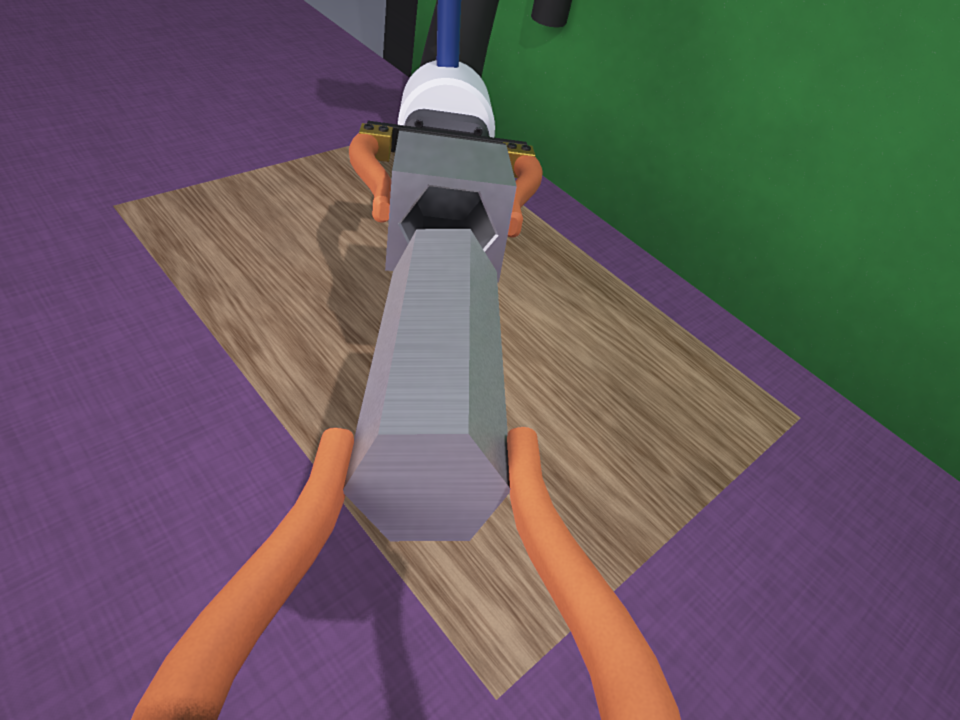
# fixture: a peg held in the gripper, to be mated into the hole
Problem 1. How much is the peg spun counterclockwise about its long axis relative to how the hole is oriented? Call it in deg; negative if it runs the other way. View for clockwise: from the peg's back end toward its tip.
8
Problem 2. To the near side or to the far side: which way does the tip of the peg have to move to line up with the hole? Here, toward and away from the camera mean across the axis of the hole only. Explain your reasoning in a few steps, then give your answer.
Tip at (444, 271), hole at (448, 229)
Gap along the axis ≈ 30.5 mm
Pushed straight in, it lands at (444, 238)
Its miss has a component of 8.6 px to the far side
Scale that way ≈ 2.13 px/mm
Offset = 8.6 / 2.13 = 4.0 mm
So: Near side
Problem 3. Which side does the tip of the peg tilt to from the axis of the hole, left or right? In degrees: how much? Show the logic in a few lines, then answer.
Tip at (444, 271)
50 mm back along its center line: (439, 337)
If it were straight, that would be at (445, 342)
The difference has a component of 5.9 px left
At about 2.99 px/mm, that's 5.9 / 2.99 = 2.0 mm
Its back end leans asin(2.0 / 50) = 2° that way, so its tip points right
So: Right, 2 degrees
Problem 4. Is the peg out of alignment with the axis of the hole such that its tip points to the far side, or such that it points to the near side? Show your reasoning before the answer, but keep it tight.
If it were straight, the peg would be seen about 28° from end-on
It's seen about 26° from end-on
Its back end leans 28 - 26 = 2° to the near side, so its tip points to the far side
So: Far side
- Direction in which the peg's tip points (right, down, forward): [-0.01, -0.55, 0.83]
